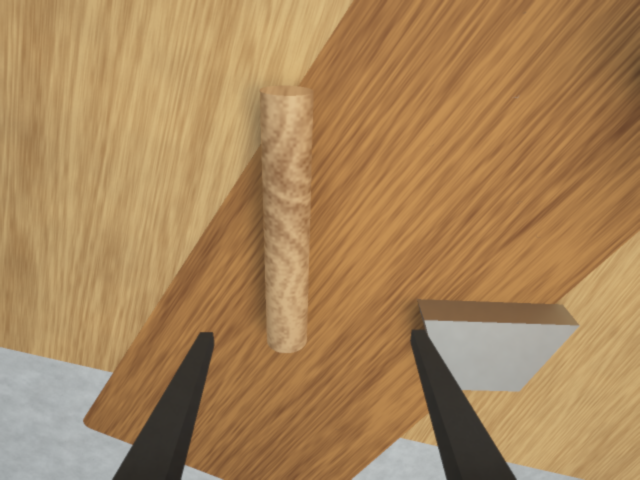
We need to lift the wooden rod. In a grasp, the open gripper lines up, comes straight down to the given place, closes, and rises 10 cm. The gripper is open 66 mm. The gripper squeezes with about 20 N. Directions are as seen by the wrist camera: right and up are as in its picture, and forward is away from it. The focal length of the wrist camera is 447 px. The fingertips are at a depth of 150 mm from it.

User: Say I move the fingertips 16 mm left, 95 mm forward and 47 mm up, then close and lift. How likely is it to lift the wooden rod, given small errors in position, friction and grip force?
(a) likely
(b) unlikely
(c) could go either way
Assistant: c
